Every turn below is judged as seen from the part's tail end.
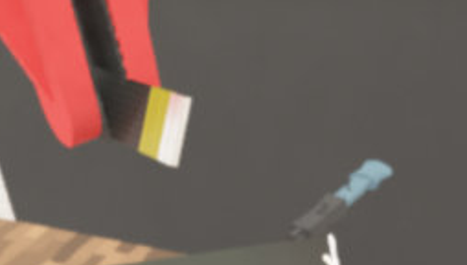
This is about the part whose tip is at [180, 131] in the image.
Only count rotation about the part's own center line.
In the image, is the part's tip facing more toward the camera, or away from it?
toward

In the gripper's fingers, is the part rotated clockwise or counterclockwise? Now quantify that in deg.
counterclockwise, 29°

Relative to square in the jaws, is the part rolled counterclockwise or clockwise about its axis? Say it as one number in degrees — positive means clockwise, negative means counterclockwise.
-29
